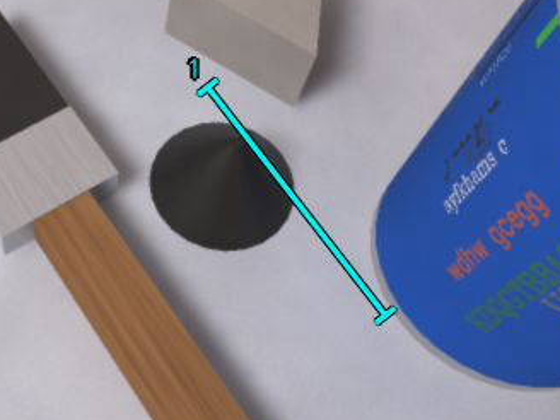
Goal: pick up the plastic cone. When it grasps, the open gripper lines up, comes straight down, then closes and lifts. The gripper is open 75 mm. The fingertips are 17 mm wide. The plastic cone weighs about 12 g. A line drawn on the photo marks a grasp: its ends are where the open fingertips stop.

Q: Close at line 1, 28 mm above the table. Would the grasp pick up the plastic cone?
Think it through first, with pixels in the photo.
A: Open fingertips: (207, 87) and (385, 315)
Way in: clear.
Between the pads: nothing. They close 3 mm short of it.
Answer: No.
